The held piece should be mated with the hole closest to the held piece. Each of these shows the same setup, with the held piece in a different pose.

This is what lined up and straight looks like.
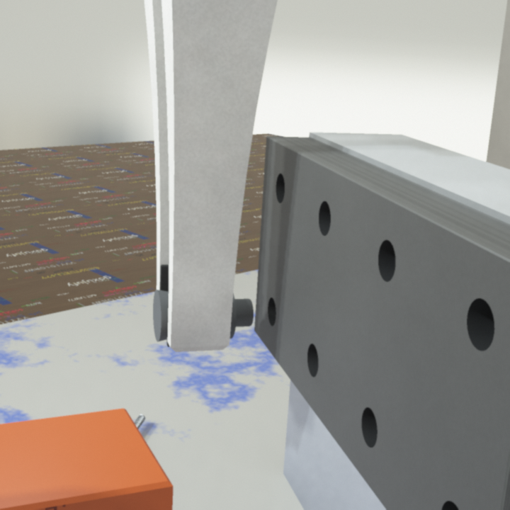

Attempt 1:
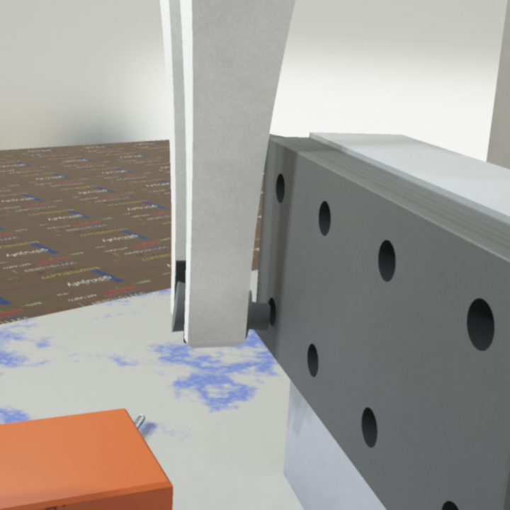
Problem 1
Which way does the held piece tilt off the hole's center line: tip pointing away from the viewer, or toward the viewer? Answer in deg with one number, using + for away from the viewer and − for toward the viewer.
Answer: -6

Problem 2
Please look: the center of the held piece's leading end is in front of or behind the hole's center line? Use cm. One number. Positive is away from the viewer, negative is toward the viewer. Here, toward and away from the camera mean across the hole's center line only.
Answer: +0.06

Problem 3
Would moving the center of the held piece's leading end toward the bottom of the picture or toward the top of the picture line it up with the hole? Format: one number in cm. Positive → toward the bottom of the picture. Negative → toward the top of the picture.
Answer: -0.17
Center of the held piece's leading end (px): (267, 317)

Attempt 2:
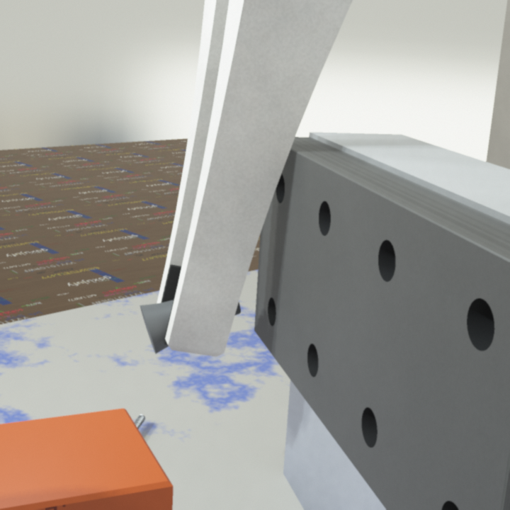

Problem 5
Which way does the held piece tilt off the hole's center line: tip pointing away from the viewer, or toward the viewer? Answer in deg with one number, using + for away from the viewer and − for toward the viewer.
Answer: -6

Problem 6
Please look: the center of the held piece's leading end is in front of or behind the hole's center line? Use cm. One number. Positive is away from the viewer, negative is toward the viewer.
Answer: +0.42

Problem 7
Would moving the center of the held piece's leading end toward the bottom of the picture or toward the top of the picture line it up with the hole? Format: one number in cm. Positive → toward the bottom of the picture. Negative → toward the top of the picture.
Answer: +0.38
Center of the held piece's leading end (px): (236, 300)

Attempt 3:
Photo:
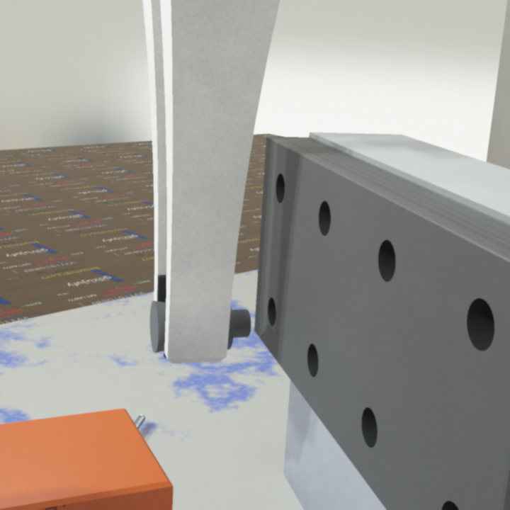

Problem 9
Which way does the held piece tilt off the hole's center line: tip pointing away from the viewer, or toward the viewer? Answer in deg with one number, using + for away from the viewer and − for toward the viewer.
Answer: 0

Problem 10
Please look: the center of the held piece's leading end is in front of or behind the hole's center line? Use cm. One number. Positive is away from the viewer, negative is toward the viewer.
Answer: -0.08

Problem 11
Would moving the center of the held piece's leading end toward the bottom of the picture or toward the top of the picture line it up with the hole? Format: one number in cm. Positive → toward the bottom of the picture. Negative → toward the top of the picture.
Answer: -0.32
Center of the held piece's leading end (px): (247, 323)

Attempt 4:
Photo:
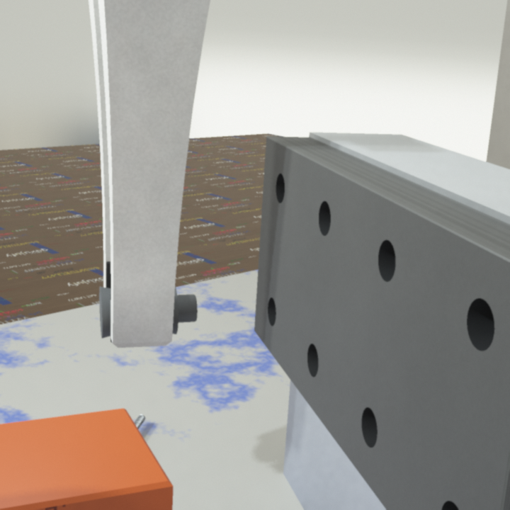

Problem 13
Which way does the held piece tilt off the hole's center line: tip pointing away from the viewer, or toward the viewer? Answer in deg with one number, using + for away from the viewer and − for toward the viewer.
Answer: -3

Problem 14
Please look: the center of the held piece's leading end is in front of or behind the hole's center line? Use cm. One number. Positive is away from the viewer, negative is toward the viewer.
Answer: +0.57

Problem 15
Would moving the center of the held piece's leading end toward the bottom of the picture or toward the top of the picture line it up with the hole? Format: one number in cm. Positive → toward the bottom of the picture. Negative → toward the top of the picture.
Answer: +0.19
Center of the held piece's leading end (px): (195, 307)

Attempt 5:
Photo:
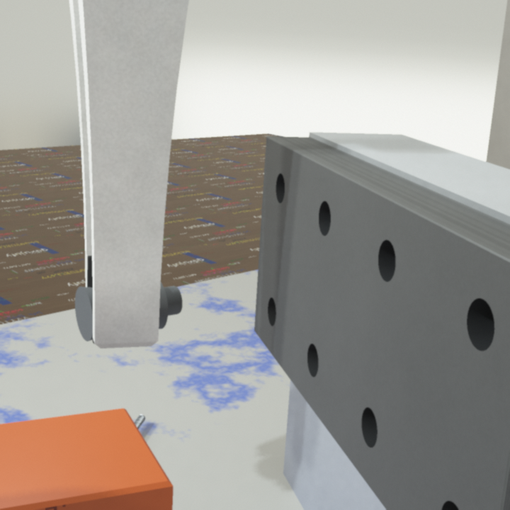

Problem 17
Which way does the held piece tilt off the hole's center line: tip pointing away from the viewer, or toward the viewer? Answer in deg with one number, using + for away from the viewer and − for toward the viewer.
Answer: +13

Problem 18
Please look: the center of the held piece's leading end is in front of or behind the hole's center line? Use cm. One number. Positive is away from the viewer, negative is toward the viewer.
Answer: -0.13

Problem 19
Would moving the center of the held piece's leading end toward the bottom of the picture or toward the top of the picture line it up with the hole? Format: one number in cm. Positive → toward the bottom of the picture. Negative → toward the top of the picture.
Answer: +0.45
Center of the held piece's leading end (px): (176, 299)

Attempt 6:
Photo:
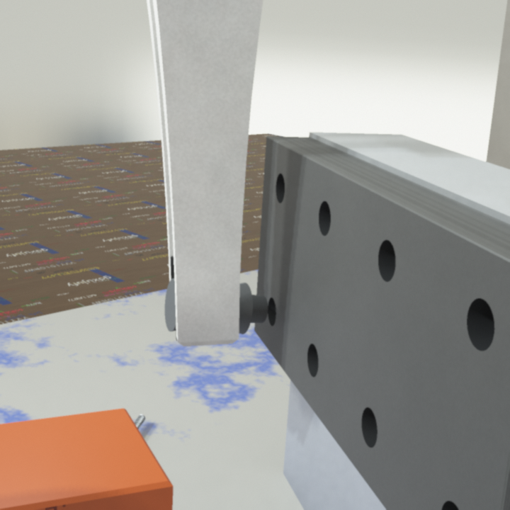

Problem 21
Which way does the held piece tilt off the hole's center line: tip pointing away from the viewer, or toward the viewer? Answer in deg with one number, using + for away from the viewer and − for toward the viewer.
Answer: +6

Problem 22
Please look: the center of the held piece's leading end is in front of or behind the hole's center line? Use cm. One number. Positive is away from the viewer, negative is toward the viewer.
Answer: -0.30

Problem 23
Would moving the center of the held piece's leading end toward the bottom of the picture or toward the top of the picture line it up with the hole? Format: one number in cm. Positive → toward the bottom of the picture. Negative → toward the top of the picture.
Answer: +0.08
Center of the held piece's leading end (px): (262, 309)

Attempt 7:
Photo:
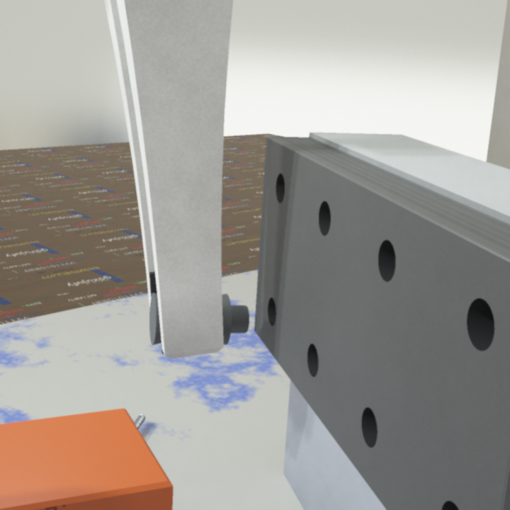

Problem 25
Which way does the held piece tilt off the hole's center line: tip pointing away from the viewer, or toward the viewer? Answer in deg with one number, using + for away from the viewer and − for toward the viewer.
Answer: -1

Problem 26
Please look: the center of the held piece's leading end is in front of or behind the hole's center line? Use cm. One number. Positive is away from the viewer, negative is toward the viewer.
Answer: +0.07

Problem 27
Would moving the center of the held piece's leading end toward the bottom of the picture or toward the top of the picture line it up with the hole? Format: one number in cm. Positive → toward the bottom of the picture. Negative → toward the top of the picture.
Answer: -0.20
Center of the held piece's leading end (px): (246, 319)
